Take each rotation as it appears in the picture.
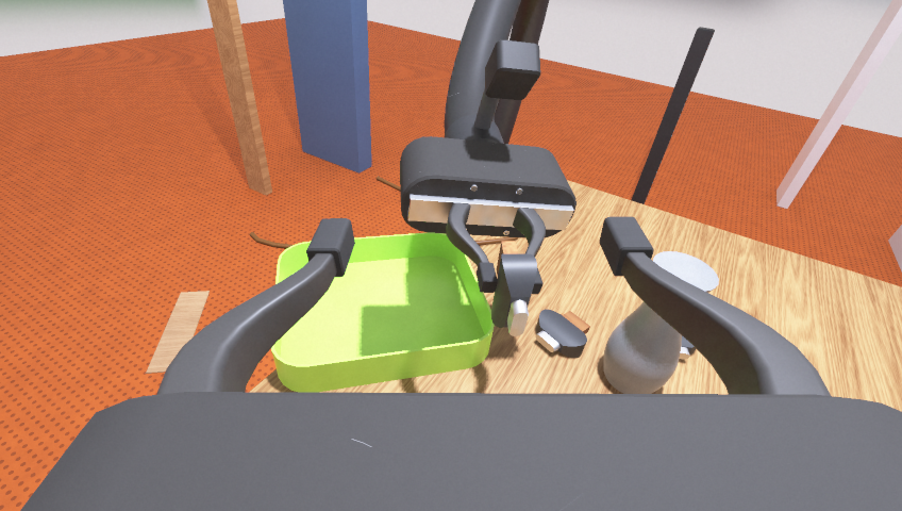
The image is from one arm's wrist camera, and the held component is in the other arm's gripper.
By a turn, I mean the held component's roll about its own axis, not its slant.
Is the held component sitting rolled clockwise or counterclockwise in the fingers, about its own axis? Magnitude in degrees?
Counterclockwise, 7°
